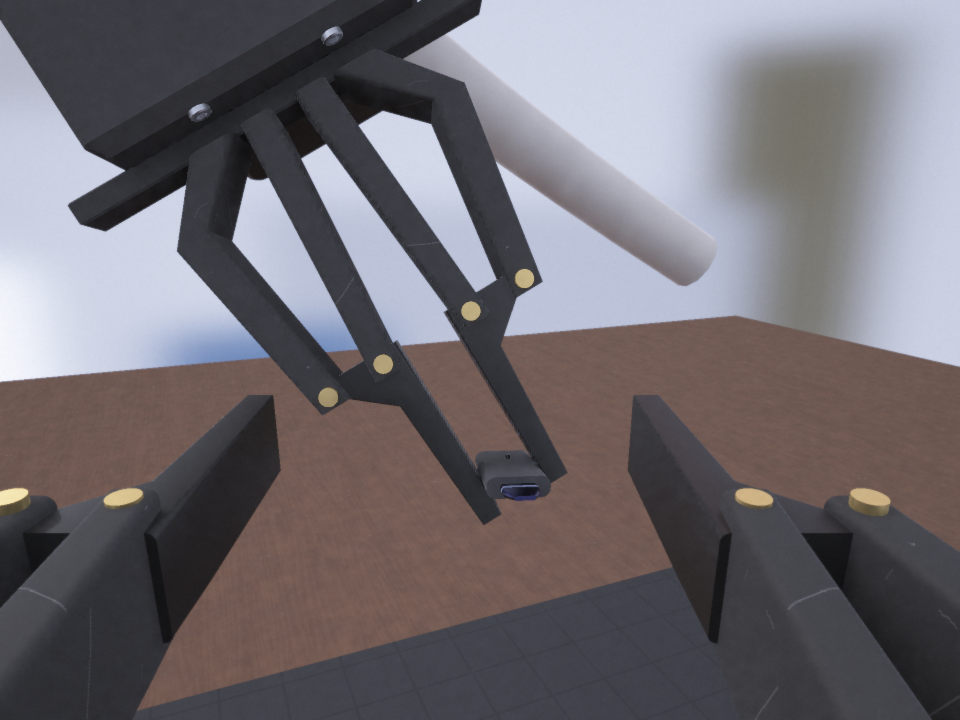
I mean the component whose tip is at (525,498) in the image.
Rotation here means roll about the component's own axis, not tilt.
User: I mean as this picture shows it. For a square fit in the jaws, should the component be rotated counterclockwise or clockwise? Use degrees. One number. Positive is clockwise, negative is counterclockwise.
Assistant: -30
